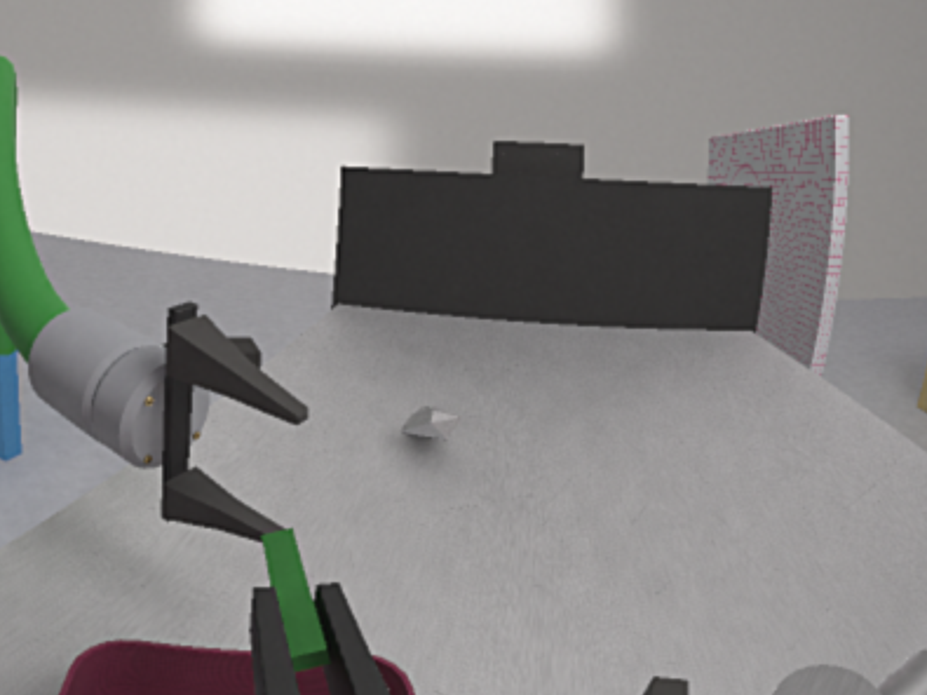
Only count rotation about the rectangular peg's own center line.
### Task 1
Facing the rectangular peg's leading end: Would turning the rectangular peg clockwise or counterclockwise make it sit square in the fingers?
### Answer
counterclockwise

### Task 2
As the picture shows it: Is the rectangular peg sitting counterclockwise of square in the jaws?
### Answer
yes

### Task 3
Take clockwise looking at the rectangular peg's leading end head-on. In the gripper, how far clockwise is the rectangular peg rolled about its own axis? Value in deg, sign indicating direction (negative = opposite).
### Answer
16

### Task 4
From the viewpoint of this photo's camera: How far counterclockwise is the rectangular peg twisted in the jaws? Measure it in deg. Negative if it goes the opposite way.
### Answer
16
